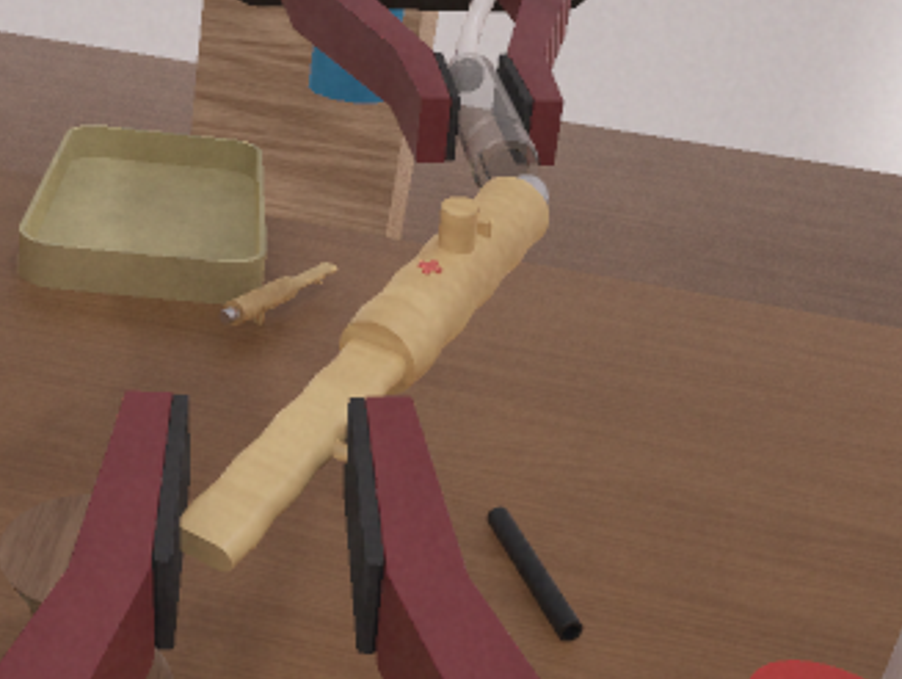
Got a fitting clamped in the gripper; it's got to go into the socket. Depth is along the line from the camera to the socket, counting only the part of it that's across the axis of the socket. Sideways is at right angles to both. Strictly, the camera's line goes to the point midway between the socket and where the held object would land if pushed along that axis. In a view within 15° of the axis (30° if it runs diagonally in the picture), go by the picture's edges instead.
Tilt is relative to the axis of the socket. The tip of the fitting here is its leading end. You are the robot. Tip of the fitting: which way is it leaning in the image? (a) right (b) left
a
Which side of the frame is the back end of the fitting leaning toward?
Left
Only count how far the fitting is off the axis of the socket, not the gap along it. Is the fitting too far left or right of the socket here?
right
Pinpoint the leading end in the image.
(530, 192)
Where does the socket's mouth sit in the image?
(506, 169)
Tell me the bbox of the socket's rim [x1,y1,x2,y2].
[485, 149, 527, 187]
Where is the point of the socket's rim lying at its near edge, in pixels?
(498, 151)
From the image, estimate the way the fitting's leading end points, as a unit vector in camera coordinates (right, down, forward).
[0.55, -0.46, 0.70]
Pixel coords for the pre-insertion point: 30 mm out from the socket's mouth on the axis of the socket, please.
(549, 268)
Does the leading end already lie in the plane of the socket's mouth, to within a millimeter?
no
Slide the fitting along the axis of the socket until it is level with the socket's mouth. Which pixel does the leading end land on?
(513, 156)
